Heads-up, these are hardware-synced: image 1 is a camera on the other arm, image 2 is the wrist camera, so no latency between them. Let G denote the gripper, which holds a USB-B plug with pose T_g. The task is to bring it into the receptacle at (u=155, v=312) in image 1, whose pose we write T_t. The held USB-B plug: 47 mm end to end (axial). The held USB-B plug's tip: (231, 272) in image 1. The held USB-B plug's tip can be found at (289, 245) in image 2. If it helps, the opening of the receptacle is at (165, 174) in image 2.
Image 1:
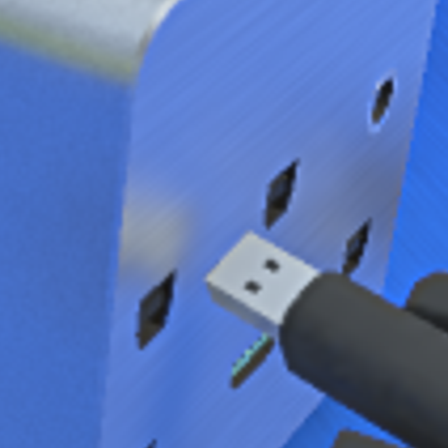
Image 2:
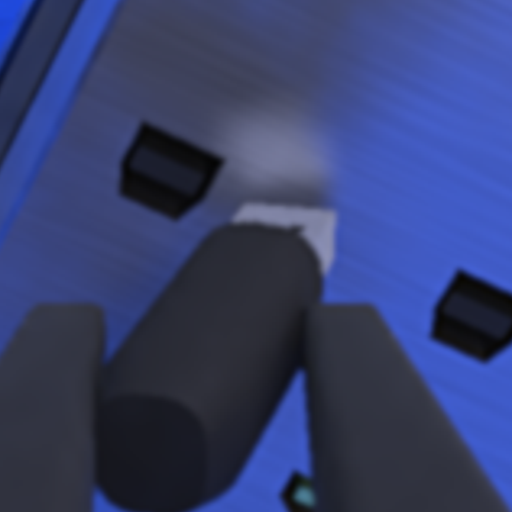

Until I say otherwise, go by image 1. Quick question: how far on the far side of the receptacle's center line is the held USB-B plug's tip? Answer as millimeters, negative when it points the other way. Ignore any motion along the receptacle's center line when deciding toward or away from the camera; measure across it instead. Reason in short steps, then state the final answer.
Image 1: tip at (231, 272), receptacle at (155, 312)
Image 2: tip at (289, 245), receptacle at (165, 174)
Let g be the gap along the axis, d the offset away from image 1's camera, and s the offset downward in image 1
s ≈ -7.4 mm
In image 1 it looks 6.5 mm out along the axis: 0.93 g + 0.36 d + 0.01 s = 6.5
In image 2 it looks 5.1 mm out along the axis: 0.4 g + 0.77 d + 0.5 s = 5.1
Solving: g = 3.3 mm, d = 9.7 mm
So: 9.7

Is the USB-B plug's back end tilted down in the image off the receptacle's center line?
Yes

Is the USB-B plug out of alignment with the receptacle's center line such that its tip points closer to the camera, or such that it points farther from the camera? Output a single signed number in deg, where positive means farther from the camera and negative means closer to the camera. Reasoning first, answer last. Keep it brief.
If it were straight, the USB-B plug would be seen about 71° from end-on
It's seen about 60° from end-on
Its back end leans 71 - 60 = 11° closer to the camera, so its tip points farther from the camera
So: 11

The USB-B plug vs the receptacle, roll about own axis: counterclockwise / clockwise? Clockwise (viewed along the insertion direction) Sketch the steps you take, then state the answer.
Across its tip, its midline runs from (209, 296) to (253, 249)
Matched to the receptacle, that would run from (208, 284) to (253, 260)
So it's rolled about 27° counterclockwise
So: Counterclockwise
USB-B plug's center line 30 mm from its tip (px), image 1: (440, 397)
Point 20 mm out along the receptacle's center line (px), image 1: (315, 378)
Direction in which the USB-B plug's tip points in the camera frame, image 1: [-0.69, -0.42, 0.59]
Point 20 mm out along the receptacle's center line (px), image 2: (154, 273)
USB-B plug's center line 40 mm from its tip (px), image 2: (173, 420)
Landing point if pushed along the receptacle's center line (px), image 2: (289, 230)
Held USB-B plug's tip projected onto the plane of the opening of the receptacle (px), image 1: (206, 263)
